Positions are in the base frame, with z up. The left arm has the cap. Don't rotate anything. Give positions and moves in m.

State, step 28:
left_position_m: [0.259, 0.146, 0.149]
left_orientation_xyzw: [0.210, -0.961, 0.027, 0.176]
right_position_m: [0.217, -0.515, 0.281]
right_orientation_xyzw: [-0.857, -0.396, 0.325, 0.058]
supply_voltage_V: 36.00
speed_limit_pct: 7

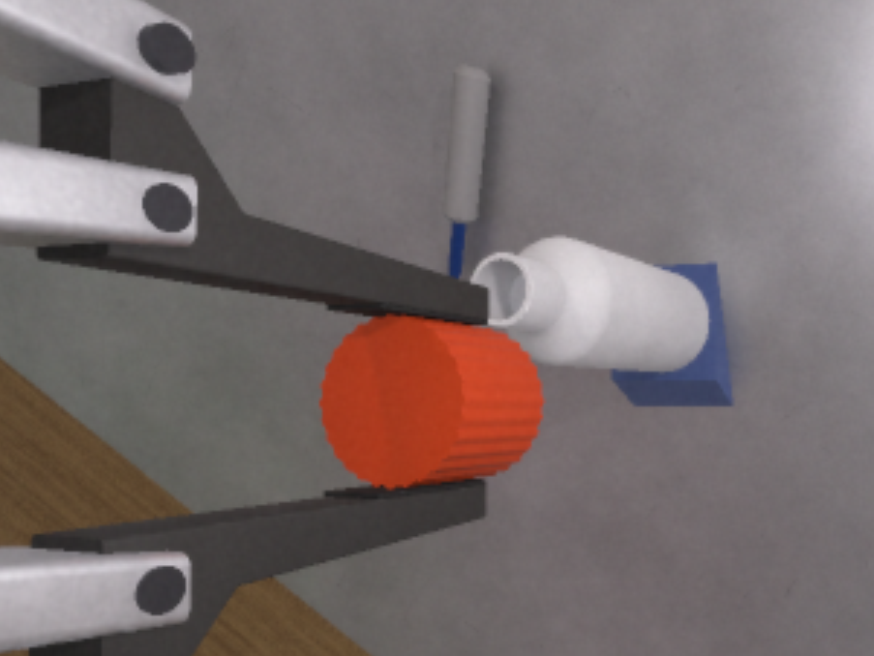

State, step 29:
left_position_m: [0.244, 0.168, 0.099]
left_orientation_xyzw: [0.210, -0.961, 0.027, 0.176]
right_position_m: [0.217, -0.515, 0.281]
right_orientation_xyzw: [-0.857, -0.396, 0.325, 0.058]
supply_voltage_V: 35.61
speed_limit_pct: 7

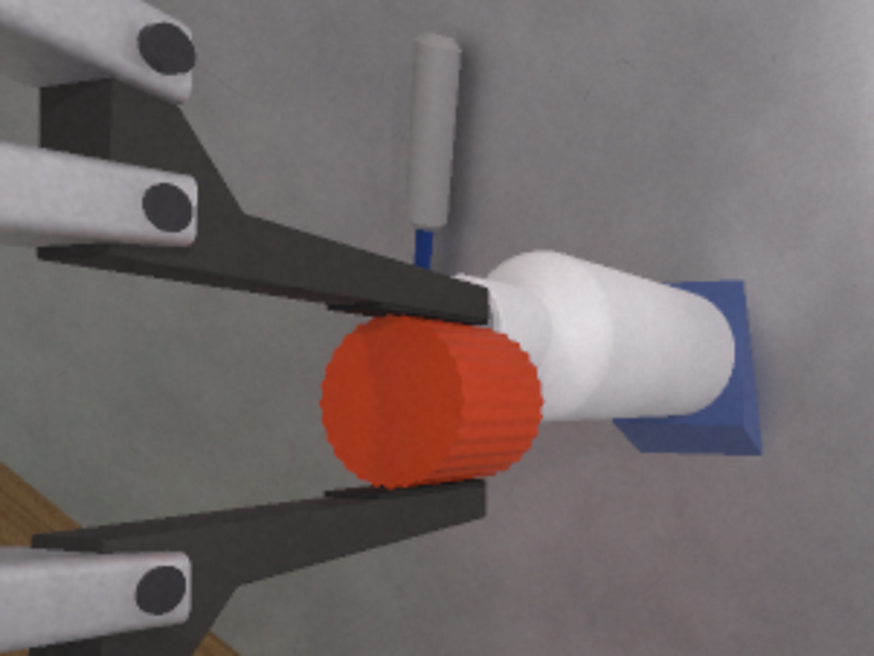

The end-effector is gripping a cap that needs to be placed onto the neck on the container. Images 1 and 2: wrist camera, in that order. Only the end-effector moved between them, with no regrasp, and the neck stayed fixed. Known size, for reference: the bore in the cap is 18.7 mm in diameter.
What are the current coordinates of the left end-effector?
[0.244, 0.168, 0.099]
